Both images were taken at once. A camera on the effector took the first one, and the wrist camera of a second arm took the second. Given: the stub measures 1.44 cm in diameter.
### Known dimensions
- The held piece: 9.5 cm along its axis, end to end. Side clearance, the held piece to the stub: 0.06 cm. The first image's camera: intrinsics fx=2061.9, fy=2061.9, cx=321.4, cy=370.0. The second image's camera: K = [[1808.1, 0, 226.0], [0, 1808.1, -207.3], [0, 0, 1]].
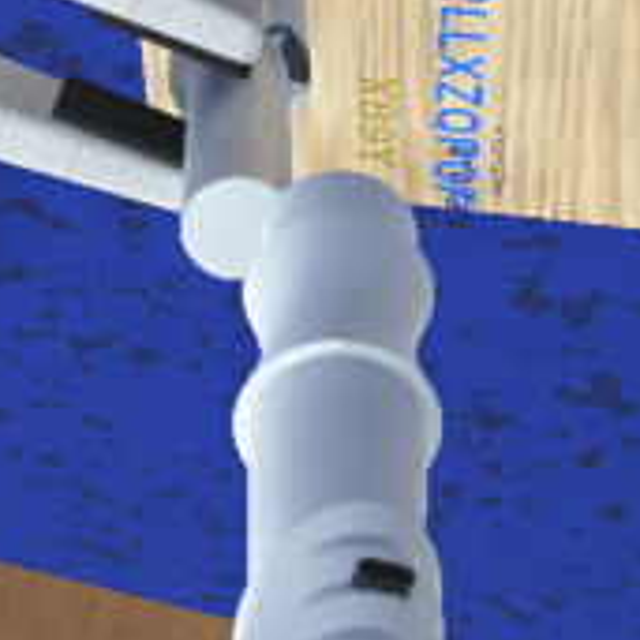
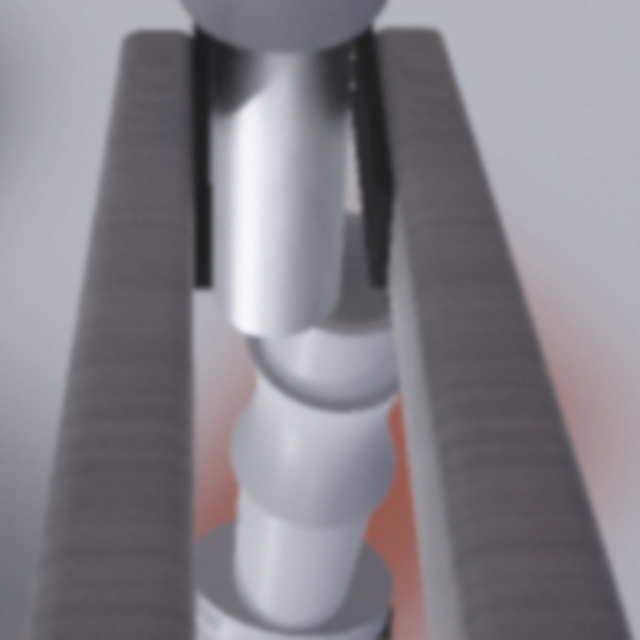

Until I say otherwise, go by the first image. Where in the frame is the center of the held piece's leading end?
(339, 236)
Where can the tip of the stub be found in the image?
(238, 229)
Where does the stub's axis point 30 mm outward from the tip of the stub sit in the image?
(237, 353)
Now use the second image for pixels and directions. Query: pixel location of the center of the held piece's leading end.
(345, 269)
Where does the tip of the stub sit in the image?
(275, 282)
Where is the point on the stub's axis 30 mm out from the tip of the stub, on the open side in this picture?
(272, 435)
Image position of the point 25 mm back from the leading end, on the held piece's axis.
(323, 394)
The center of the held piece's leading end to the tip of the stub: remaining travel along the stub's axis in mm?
10.7 mm
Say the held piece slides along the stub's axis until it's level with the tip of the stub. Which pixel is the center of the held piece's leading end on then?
(348, 212)
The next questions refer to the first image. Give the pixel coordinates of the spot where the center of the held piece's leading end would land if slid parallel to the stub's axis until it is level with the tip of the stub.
(336, 195)
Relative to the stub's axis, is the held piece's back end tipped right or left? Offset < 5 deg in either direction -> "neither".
neither
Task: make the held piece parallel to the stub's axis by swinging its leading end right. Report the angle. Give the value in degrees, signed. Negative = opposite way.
-3
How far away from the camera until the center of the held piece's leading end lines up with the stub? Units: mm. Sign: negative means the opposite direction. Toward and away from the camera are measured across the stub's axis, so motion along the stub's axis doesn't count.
4.2
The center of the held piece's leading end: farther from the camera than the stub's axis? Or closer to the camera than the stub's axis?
Closer
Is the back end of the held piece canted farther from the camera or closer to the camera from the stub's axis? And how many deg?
4 deg farther
